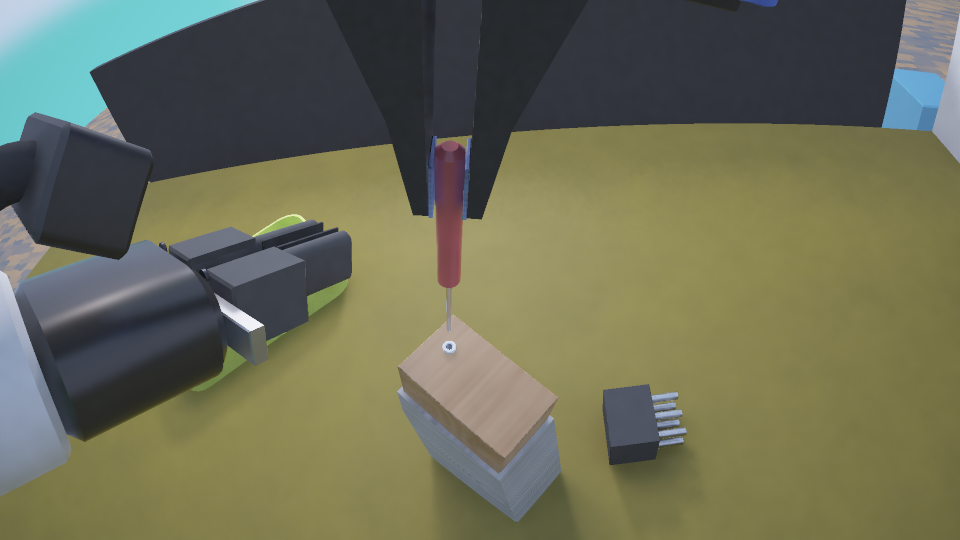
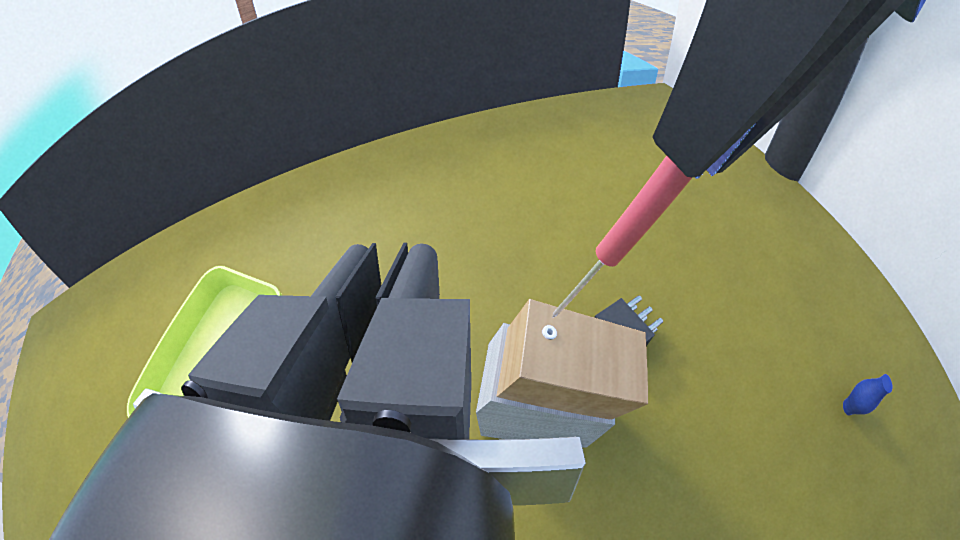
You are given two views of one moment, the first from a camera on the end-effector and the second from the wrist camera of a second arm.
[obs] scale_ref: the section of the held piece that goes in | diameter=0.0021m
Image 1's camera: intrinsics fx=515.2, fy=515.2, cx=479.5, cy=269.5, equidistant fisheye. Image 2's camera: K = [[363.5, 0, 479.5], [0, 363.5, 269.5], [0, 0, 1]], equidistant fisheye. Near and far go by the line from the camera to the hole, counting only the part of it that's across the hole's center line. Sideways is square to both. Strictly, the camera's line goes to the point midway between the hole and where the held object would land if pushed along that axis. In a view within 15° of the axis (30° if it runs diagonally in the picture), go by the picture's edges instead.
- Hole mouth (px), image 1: [449, 346]
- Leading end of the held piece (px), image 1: [448, 332]
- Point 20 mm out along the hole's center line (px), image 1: [448, 324]
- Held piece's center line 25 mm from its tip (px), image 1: [448, 301]
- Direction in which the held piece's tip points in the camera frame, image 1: [-0.05, 0.57, 0.82]
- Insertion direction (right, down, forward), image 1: [-0.04, 0.57, 0.82]
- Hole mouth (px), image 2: [550, 331]
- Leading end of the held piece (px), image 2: [552, 317]
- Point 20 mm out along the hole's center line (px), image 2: [573, 308]
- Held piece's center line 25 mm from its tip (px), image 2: [582, 283]
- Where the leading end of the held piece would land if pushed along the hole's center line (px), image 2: [545, 324]
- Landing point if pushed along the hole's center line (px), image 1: [449, 339]
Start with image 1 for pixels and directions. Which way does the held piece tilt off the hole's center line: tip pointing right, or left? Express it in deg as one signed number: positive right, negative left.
-1
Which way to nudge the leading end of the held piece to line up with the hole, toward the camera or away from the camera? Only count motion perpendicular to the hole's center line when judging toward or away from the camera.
Toward
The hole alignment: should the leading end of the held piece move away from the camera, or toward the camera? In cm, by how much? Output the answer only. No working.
Toward, 0.35 cm
